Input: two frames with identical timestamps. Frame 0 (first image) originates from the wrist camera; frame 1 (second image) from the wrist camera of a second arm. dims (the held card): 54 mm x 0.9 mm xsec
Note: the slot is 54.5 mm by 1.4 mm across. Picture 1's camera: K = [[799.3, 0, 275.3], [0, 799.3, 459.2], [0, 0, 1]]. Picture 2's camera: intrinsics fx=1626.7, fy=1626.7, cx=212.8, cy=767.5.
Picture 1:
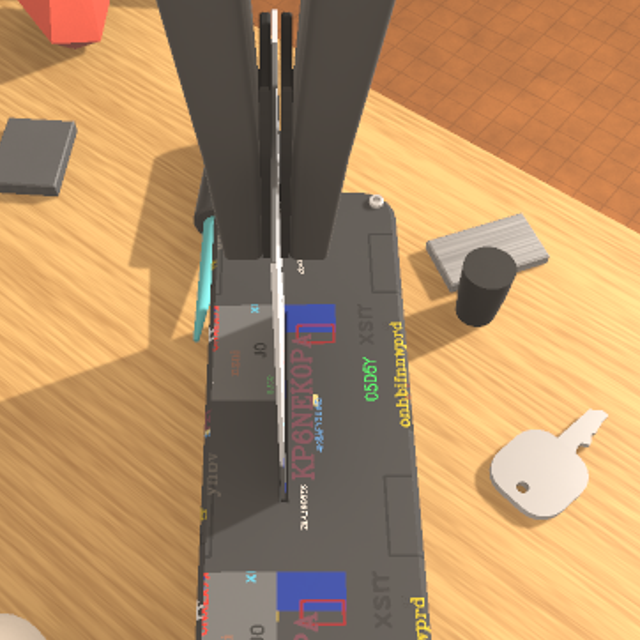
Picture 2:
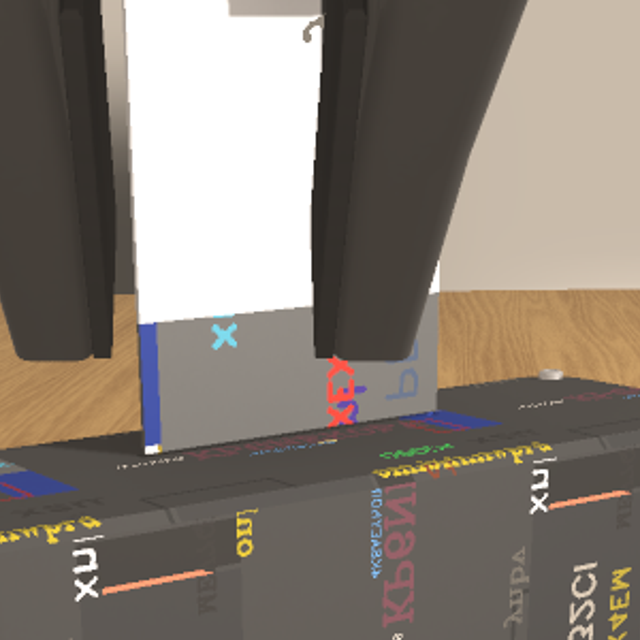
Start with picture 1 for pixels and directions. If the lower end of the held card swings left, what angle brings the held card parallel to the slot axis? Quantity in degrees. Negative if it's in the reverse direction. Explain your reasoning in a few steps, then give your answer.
Lower end at (283, 400)
50 mm back along its center line: (278, 273)
If it were straight, that would be at (279, 272)
The difference has a component of 0.5 px left
At about 5.12 px/mm, that's 0.5 / 5.12 = 0.1 mm
Its tail end leans asin(0.1 / 50) = 0° that way
Final answer: 0
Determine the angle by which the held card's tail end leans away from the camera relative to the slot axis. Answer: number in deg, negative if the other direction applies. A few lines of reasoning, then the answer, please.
Lower end at (283, 400)
50 mm back along its center line: (278, 273)
If it were straight, that would be at (279, 272)
The difference has a component of 0.6 px towards the camera
At about 4.09 px/mm, that's 0.6 / 4.09 = 0.1 mm
Its tail end leans asin(0.1 / 50) = 0° that way
Final answer: 0
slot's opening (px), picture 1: (283, 401)
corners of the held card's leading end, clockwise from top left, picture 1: (280, 316), (284, 316), (285, 494), (281, 494)
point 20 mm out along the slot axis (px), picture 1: (281, 357)
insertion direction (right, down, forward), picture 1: [0.02, 0.43, 0.90]
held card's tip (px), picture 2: (296, 431)
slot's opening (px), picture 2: (296, 433)
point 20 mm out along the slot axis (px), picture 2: (295, 299)
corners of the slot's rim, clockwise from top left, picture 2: (145, 454), (427, 413), (432, 414), (149, 456)
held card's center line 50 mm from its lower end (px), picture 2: (293, 80)
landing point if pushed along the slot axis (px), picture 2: (296, 433)
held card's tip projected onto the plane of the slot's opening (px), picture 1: (283, 400)
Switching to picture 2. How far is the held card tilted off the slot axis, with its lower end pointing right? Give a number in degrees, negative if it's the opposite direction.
0
